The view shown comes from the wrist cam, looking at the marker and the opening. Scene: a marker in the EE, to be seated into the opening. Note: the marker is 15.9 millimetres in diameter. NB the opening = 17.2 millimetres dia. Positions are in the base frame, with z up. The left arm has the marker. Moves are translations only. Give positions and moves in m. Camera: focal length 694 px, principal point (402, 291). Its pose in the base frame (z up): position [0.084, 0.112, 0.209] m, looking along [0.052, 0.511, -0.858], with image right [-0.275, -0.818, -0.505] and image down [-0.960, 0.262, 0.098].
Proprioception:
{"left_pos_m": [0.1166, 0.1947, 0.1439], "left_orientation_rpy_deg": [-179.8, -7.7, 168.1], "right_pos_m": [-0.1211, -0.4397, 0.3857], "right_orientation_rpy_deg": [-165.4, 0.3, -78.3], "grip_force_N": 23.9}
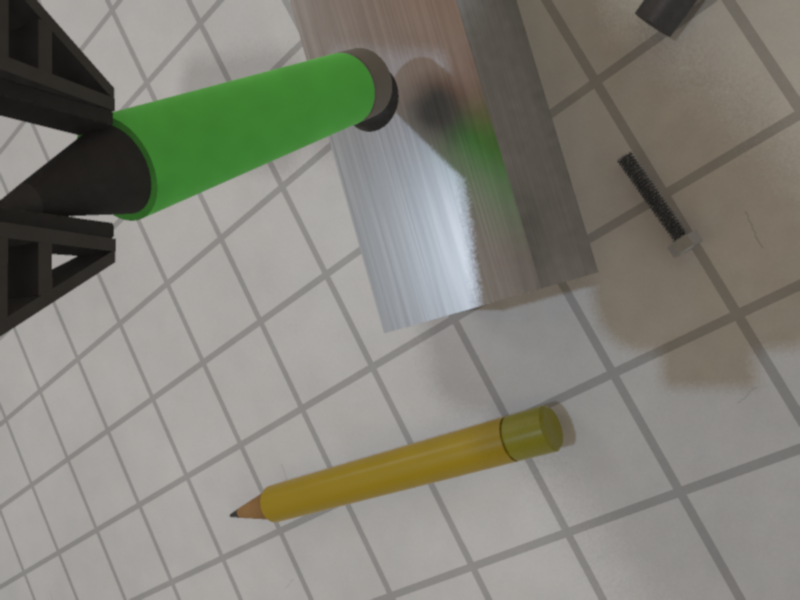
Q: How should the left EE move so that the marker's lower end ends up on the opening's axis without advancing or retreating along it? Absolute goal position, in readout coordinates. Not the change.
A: [0.1188, 0.2034, 0.1439]
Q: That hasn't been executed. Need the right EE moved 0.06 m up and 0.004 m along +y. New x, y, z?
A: [-0.1211, -0.4357, 0.4457]
